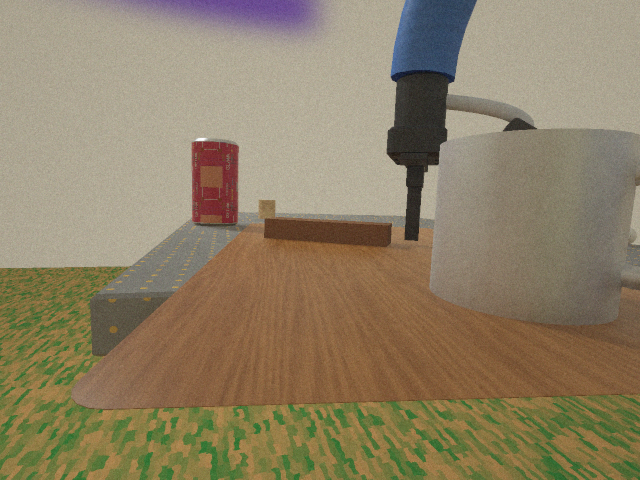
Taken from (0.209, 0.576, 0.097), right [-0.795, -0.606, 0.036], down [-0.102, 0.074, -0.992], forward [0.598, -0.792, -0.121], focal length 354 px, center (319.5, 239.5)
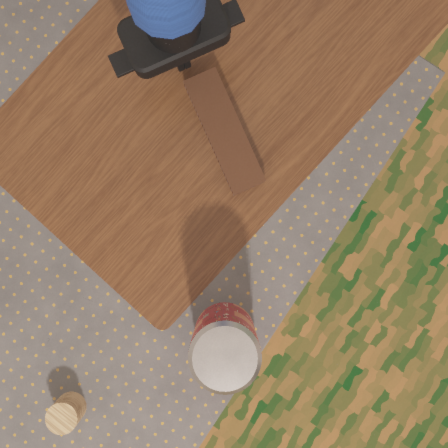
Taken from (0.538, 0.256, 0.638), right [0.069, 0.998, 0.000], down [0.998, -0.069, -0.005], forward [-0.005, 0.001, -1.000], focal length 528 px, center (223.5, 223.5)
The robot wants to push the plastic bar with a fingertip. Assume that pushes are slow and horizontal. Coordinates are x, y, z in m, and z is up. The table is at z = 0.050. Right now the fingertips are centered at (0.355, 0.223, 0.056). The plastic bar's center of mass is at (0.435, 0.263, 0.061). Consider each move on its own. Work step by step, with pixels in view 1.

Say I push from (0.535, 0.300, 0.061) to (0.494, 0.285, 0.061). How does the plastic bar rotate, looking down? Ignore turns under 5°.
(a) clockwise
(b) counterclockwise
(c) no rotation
Center of mass: (327, 230)
Path: (241, 224) to (275, 226)
The line of the push goes through the center of mass.
That leaves almost no lever to turn it.
Answer: c

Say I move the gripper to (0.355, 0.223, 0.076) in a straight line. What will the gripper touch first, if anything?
Path of the gripper's tip: (411, 239) to (412, 220)
Height above the table: 0.006 m to 0.026 m
Nothing is in the way.
Answer: Nothing

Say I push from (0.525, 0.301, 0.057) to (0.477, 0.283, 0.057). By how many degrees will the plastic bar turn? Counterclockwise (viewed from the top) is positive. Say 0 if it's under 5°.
Center of mass: (327, 230)
Path: (246, 228) to (287, 231)
Looking along the push, its line passes 0.004 m right of the center of mass.
That leaves almost no lever to turn it.
Answer: 0
